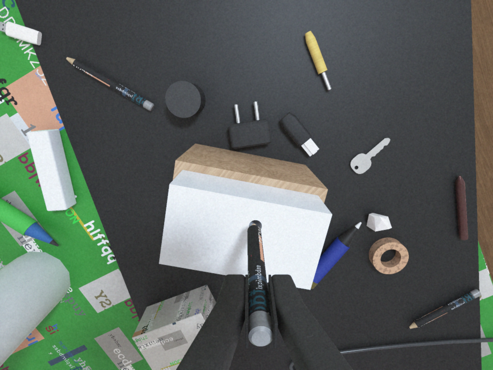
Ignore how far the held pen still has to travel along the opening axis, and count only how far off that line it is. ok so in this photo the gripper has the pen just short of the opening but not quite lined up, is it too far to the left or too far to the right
too far to the left
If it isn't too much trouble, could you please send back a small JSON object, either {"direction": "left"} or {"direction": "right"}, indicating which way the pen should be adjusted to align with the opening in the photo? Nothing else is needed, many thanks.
{"direction": "right"}
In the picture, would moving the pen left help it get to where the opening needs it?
No
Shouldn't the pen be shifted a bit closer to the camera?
No
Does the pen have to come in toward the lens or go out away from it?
out
